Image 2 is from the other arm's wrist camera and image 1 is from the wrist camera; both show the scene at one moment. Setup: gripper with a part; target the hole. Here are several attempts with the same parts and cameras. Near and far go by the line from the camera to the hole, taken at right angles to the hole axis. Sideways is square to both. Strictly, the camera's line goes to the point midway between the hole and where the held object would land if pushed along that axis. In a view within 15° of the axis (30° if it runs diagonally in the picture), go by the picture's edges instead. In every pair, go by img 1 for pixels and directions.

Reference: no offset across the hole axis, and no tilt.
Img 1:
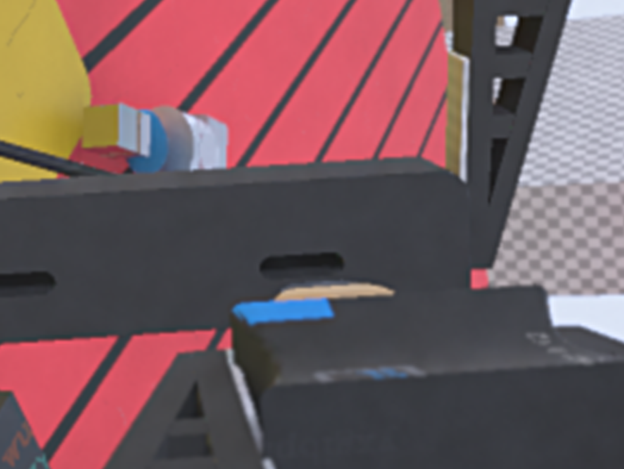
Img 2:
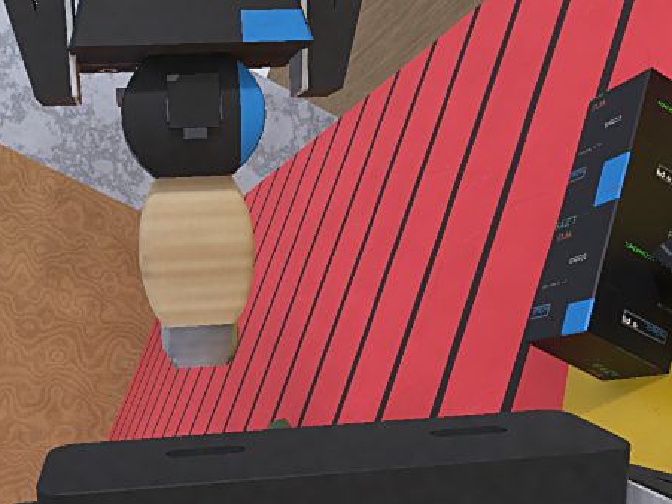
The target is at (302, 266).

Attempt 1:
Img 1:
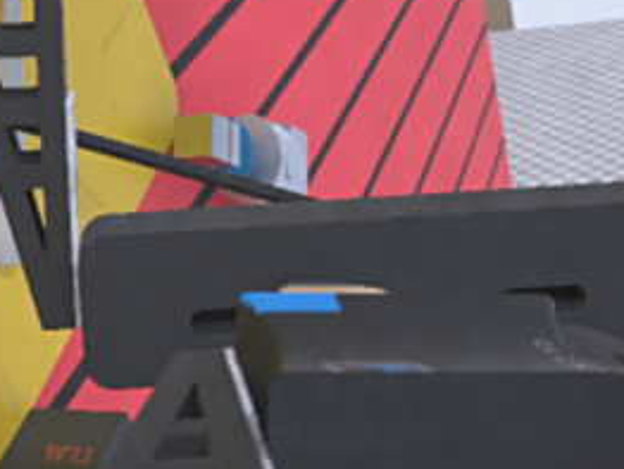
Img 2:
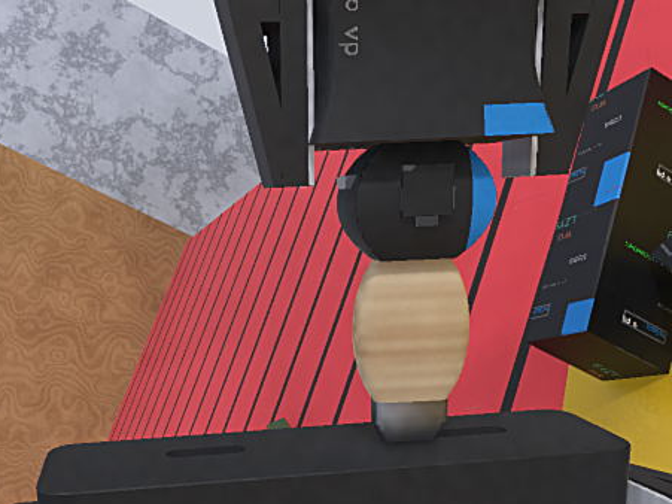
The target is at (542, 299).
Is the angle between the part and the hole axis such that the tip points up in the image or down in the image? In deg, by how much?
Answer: 0.0 degrees

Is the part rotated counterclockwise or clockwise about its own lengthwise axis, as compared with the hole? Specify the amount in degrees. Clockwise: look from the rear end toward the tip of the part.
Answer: Clockwise, 4.3 degrees

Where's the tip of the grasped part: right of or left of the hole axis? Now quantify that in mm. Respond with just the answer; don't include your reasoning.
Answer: Left, 30.5 mm

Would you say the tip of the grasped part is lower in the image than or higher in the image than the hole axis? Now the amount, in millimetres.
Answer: Higher, 2.0 mm

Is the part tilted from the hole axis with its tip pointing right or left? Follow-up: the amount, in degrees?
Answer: 0.0 degrees

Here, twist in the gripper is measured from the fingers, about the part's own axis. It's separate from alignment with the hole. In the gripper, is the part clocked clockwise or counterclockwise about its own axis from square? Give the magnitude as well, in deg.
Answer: Clockwise, 4.3 degrees

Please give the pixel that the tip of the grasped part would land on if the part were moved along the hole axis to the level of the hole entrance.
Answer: (316, 287)

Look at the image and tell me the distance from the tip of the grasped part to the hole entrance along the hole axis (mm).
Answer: 0.9 mm

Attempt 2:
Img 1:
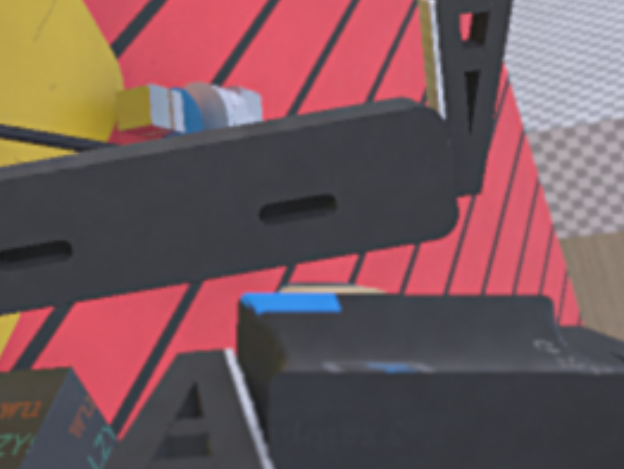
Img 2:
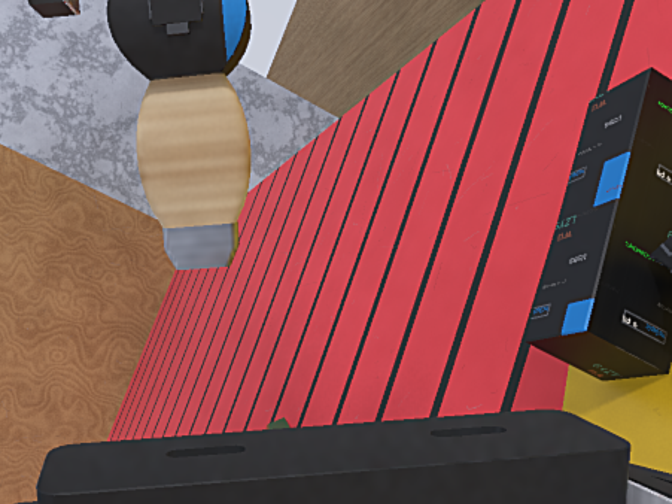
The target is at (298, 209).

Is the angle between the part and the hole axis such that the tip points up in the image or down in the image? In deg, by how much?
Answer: Down, 0.6 degrees

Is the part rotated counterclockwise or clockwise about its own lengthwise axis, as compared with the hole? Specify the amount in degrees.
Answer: Clockwise, 11.1 degrees

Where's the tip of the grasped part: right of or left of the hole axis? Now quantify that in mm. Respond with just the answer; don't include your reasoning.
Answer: Left, 0.4 mm

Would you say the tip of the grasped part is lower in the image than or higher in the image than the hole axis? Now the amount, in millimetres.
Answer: Lower, 5.4 mm

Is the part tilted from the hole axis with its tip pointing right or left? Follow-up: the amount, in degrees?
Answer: Left, 2.2 degrees

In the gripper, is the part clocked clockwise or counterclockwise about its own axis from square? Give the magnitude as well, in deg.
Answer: Clockwise, 4.4 degrees

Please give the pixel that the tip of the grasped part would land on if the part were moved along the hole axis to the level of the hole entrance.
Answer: (294, 243)

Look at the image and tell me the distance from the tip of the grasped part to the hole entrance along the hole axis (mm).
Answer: 27.3 mm

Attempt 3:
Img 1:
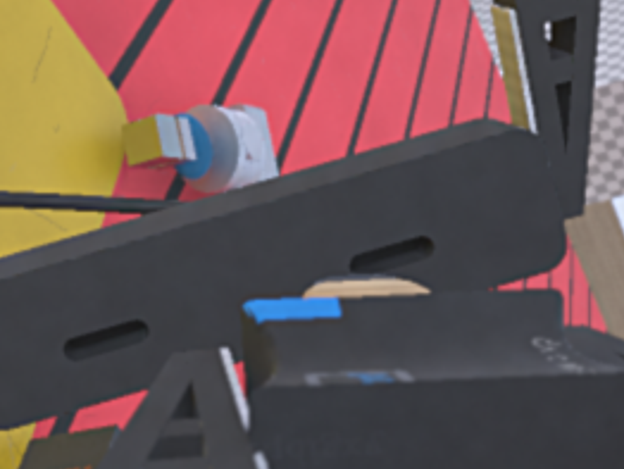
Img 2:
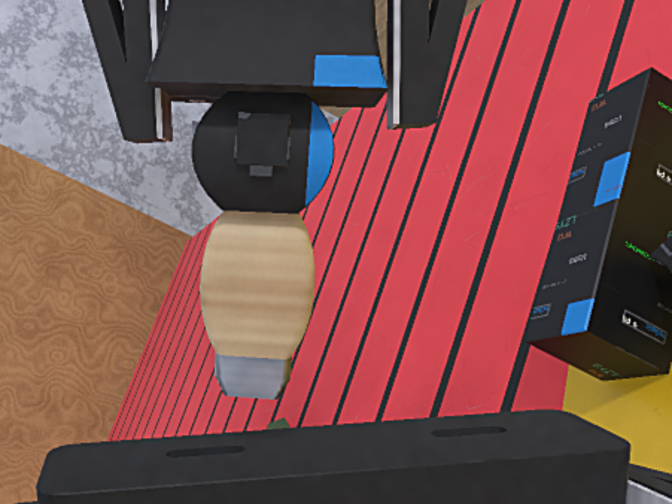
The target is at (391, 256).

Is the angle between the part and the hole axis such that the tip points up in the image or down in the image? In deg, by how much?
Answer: Up, 1.2 degrees

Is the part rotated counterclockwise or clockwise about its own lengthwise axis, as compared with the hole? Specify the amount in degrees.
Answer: Clockwise, 12.8 degrees

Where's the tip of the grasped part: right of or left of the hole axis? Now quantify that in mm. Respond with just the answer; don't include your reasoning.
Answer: Left, 6.9 mm

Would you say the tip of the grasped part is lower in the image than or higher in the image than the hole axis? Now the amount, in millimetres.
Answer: Lower, 1.5 mm

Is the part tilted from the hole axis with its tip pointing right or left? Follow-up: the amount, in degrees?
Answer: Right, 4.9 degrees

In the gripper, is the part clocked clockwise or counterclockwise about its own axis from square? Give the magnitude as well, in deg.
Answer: 0.0 degrees

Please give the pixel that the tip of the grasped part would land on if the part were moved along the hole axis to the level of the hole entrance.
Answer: (342, 268)

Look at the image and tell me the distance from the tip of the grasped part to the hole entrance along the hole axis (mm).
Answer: 8.3 mm

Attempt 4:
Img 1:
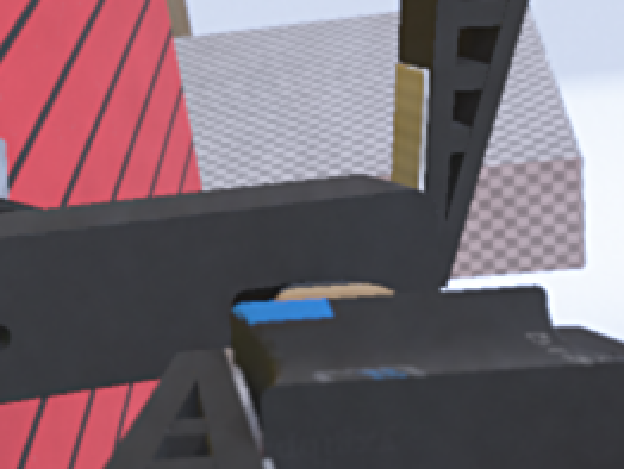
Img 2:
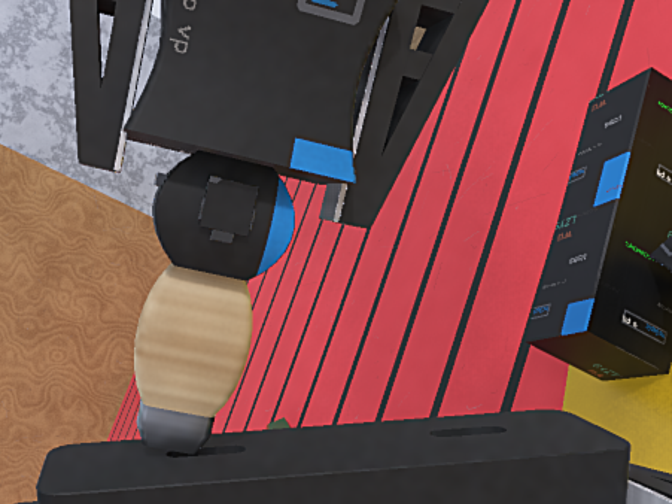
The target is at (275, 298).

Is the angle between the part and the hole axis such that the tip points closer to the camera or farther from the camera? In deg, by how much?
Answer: Farther, 12.6 degrees

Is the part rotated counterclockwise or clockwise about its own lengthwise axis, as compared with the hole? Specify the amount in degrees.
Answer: 0.0 degrees

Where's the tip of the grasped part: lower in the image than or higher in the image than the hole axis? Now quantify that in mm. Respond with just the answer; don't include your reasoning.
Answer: Higher, 3.9 mm

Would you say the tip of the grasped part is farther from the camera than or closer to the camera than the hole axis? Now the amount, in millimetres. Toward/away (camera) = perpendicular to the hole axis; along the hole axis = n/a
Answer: Farther, 4.1 mm

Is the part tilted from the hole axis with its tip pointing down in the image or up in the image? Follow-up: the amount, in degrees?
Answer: Up, 8.1 degrees

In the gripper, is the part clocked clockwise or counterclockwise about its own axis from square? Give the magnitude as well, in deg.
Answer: 0.0 degrees

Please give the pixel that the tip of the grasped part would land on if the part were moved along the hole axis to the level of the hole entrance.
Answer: (314, 286)

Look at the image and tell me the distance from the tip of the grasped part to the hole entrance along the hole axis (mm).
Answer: 1.2 mm
